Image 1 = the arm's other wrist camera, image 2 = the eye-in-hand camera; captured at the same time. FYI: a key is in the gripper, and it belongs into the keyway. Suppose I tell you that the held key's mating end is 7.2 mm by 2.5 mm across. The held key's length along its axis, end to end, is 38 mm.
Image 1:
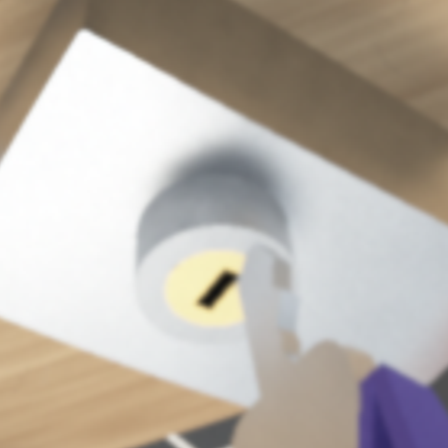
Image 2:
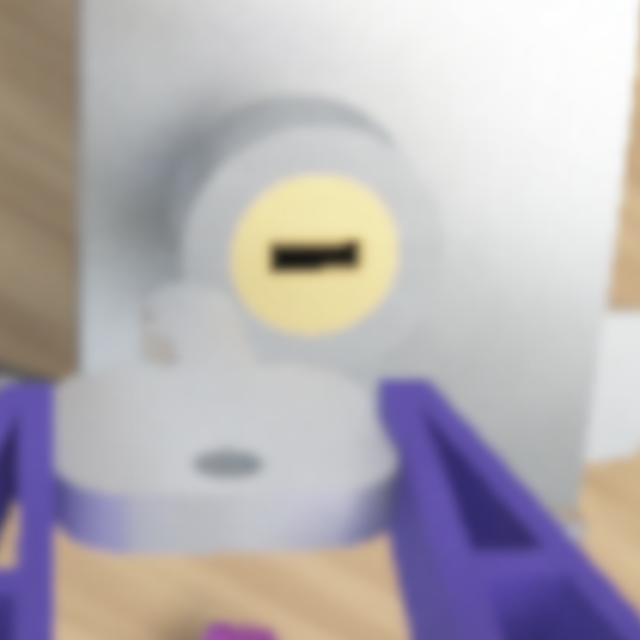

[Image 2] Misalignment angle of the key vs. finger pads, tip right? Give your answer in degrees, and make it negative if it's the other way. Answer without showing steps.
0

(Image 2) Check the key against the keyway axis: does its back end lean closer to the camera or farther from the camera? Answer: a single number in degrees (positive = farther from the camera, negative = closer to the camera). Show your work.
Tip at (179, 300)
30 mm back along its center line: (219, 460)
If it were straight, that would be at (218, 491)
The difference has a component of 29.1 px closer to the camera
At about 15.18 px/mm, that's 29.1 / 15.18 = 1.9 mm
Its back end leans asin(1.9 / 30) = 4° that way, so its tip points farther from the camera
Answer: -4

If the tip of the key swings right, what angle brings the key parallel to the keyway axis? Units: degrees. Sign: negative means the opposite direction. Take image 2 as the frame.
1
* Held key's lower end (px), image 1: (258, 251)
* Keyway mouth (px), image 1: (217, 289)
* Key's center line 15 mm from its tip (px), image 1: (283, 350)
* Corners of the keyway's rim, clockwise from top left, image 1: (224, 266), (242, 274), (210, 311), (192, 304)
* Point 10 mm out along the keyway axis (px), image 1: (223, 348)
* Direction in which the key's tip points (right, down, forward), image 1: [-0.23, -0.58, 0.79]
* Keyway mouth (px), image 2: (314, 256)
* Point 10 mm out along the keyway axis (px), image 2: (336, 303)
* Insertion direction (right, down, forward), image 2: [-0.02, -0.33, 0.94]
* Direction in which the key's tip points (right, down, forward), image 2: [-0.02, -0.26, 0.96]
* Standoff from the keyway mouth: 4.6 mm
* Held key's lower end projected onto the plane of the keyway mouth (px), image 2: (174, 279)
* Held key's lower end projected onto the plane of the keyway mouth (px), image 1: (254, 226)
